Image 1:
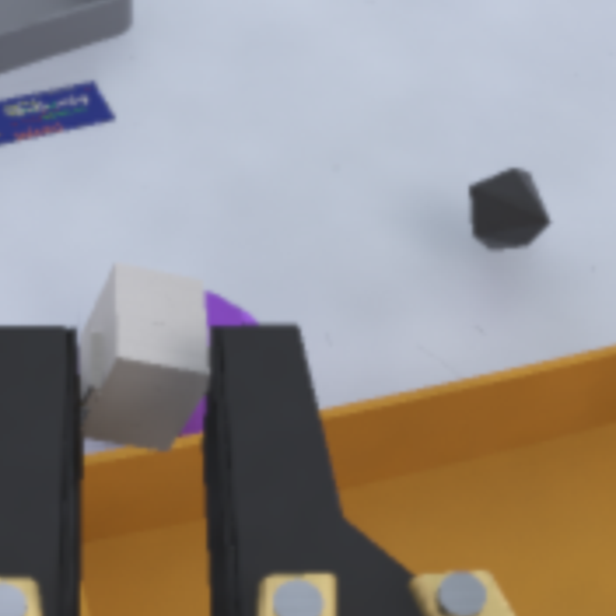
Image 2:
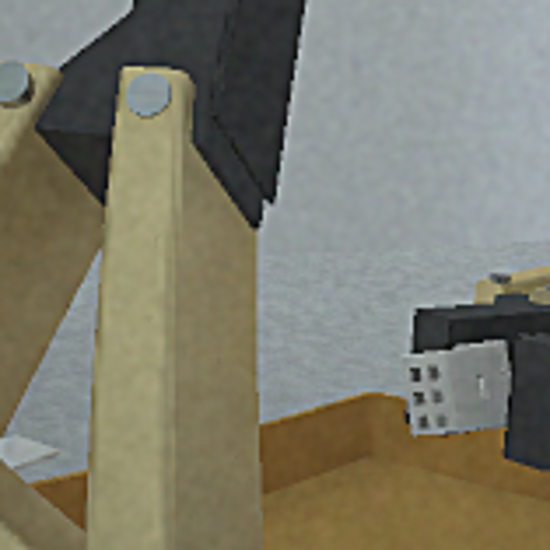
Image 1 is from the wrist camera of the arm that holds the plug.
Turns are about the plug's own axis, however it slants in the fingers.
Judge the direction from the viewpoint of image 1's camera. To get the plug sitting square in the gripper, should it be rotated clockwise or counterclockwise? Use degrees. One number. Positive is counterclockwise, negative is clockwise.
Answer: 19

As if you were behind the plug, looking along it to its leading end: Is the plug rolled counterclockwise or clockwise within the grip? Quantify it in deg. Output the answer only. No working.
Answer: clockwise, 19°

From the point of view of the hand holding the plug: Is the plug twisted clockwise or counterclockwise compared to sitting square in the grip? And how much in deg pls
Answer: clockwise, 19°
